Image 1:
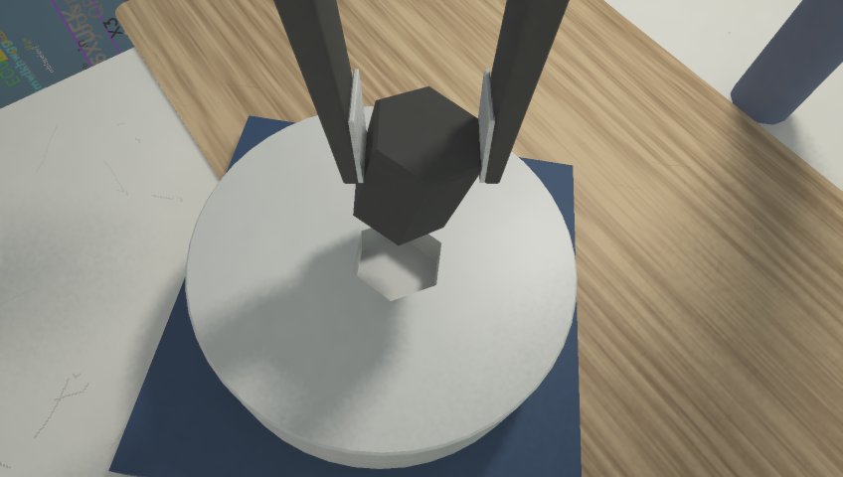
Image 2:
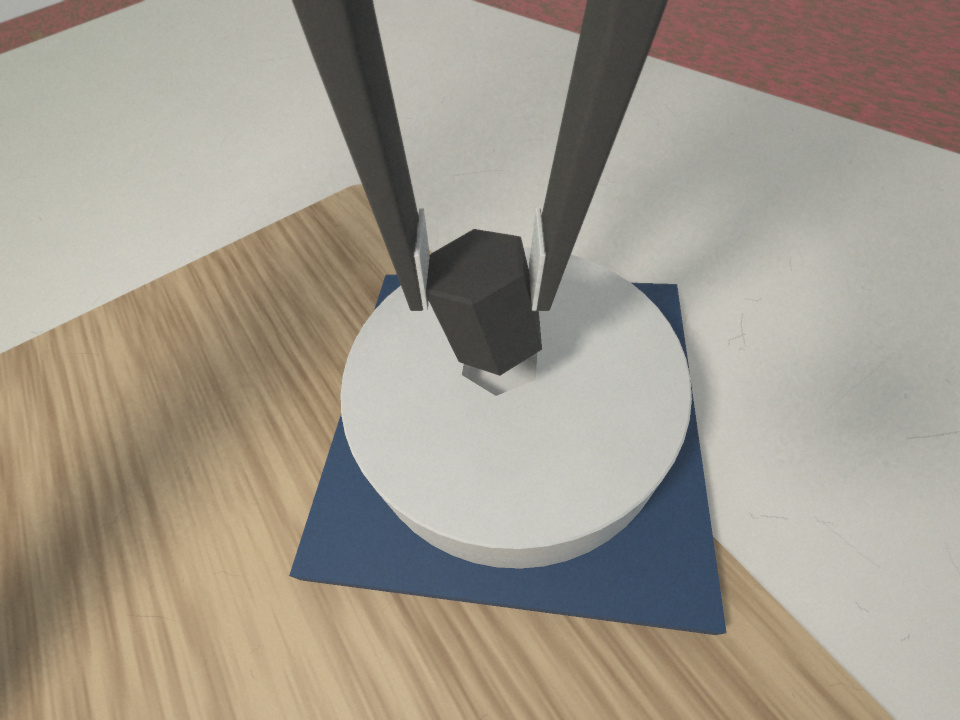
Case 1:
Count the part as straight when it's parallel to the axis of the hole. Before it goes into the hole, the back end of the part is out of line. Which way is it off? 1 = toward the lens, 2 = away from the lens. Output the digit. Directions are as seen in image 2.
2

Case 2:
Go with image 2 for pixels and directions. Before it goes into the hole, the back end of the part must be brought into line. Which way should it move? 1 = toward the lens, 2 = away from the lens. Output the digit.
1

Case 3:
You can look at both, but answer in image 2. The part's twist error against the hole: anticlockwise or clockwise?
The twist error is anticlockwise.

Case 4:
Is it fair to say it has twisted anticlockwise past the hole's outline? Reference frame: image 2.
Yes

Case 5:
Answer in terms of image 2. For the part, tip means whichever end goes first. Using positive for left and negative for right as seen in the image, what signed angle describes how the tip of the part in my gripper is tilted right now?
-9.7°

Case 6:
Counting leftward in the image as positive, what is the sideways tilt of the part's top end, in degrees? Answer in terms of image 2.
9.7°

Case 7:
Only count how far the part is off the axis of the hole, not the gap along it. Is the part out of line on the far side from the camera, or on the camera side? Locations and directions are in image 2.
On the camera side, 9.1 mm.
